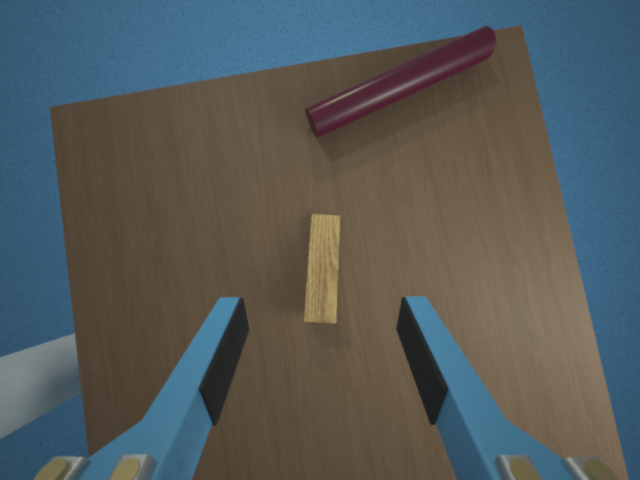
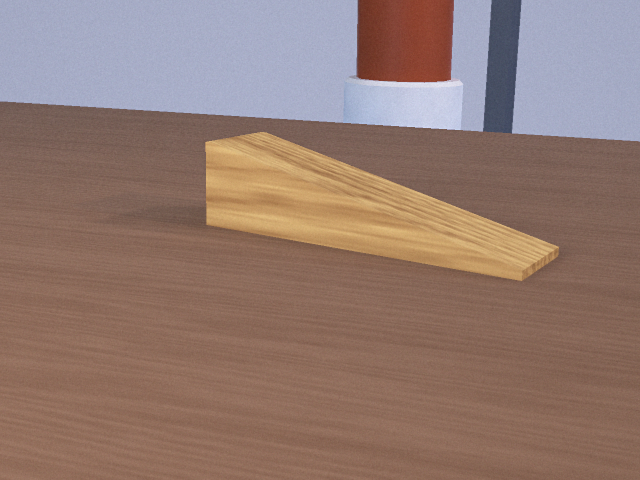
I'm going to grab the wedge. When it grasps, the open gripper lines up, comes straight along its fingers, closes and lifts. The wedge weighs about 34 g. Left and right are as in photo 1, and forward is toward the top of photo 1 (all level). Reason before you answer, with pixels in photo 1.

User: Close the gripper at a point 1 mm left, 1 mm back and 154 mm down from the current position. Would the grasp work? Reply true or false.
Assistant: Open fingertips: (291, 278) and (351, 278)
Their height above the table: 11 mm
Way in: clear.
The fingers overlap it by 20 mm from their tips.
Width at the pads: 33 mm
Once gripped, the pads press on it head-on.
Weight: about 34 g
Center of mass: (322, 279)
The pads can hold that.
Answer: true
